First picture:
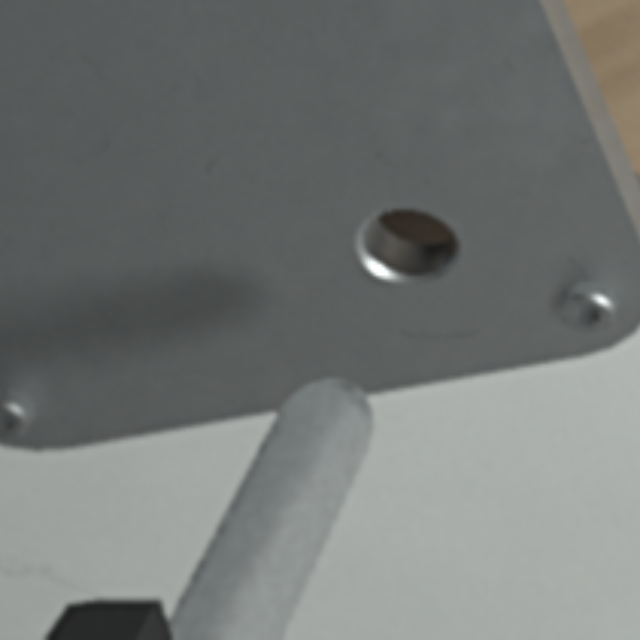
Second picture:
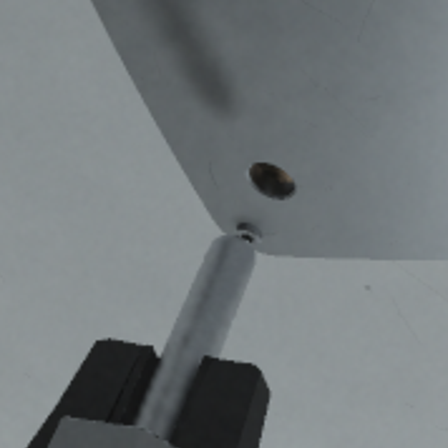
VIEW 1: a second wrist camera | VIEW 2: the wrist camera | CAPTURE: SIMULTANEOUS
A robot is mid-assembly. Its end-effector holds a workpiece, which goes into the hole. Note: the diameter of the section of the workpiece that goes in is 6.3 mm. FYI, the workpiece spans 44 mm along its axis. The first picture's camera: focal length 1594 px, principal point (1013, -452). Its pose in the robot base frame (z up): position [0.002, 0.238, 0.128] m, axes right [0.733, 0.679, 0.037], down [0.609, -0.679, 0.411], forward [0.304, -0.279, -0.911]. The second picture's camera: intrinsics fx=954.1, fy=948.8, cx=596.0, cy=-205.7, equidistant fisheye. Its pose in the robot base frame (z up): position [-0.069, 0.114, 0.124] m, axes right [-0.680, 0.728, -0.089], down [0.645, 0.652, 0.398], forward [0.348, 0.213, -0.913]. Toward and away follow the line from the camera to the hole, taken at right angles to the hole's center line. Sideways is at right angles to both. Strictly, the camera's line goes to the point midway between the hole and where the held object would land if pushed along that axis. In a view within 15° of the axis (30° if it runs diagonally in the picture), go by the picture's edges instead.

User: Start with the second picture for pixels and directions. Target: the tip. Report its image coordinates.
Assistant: (238, 241)
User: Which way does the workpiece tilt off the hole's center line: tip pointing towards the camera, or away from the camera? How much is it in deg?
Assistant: 5° away
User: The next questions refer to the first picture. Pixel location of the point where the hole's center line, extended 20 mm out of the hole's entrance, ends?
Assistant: (307, 509)
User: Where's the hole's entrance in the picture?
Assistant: (408, 246)
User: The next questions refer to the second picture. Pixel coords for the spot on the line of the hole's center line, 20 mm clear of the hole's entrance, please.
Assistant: (218, 291)
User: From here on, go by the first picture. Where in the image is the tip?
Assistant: (341, 393)
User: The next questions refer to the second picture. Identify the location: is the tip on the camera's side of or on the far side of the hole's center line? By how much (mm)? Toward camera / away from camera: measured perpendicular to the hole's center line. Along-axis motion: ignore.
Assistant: 1 mm to the camera's side
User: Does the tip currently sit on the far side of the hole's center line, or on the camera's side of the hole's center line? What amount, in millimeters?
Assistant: 1 mm to the camera's side
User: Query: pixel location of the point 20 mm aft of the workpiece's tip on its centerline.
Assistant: (188, 360)
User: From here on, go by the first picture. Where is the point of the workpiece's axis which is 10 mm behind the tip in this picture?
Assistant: (273, 533)
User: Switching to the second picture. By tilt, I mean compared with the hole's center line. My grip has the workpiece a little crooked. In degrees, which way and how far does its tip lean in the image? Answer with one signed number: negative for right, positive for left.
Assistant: 2°
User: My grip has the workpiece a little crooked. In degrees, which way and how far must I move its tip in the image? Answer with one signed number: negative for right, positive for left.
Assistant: -2°
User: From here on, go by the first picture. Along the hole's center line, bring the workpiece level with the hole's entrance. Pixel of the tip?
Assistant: (398, 247)
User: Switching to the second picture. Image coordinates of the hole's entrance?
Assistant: (270, 181)
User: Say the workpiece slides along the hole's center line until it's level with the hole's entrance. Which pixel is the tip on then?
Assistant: (269, 177)
